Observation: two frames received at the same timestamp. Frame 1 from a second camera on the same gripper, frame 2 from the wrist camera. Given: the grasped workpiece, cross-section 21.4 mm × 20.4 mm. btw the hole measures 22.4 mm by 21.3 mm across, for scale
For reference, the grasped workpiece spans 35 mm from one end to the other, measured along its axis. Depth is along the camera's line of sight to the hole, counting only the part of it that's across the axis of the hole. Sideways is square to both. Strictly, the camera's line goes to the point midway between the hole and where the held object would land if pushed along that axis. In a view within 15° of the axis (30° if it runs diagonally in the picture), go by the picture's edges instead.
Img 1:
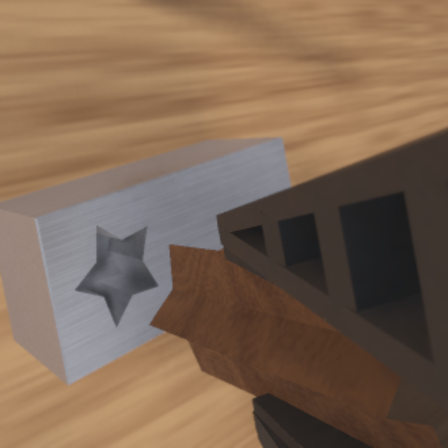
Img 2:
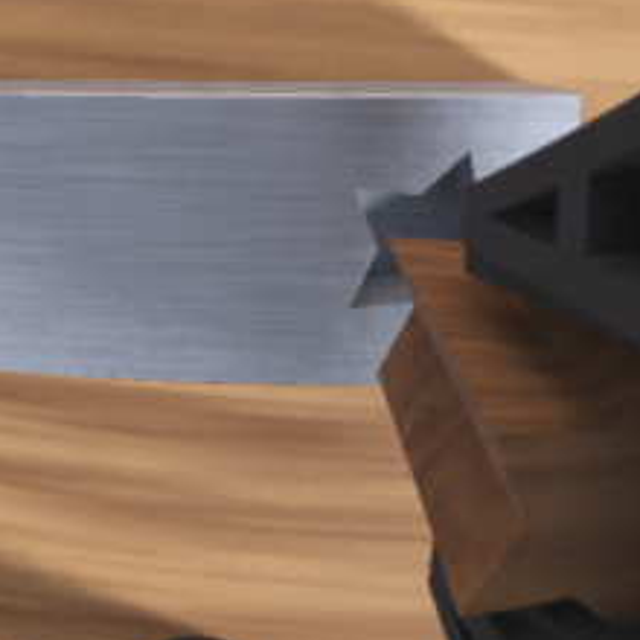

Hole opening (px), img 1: (119, 270)
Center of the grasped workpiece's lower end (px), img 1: (200, 299)
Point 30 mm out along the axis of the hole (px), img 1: (238, 312)
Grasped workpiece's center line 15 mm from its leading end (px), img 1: (276, 320)
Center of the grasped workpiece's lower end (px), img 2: (479, 303)
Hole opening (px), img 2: (434, 248)
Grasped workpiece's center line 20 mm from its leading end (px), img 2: (547, 402)
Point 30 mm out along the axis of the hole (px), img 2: (495, 327)
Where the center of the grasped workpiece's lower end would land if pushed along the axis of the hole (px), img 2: (436, 248)
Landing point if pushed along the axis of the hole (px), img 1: (119, 271)

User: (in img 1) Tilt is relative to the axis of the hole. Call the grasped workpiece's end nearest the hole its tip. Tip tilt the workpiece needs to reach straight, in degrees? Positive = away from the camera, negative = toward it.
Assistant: -6°

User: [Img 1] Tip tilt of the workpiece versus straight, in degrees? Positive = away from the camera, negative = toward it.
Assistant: +6°

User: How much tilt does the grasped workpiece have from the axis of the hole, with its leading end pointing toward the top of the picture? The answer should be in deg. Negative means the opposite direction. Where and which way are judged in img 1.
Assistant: -3

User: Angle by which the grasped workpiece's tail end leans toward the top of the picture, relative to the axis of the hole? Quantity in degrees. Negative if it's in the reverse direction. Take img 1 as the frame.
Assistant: 3

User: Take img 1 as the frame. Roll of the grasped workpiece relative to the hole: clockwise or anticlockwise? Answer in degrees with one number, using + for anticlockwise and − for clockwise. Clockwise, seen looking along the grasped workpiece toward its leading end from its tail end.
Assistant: 0
